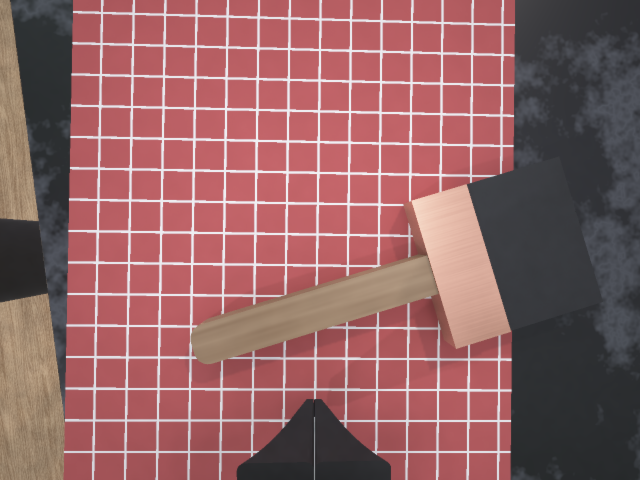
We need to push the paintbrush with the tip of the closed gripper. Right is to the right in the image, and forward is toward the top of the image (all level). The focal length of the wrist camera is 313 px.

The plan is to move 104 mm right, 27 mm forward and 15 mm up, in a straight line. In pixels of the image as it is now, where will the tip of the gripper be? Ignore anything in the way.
[560, 363]

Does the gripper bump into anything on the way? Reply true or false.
false

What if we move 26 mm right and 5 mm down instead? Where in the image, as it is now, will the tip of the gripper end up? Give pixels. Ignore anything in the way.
[368, 404]
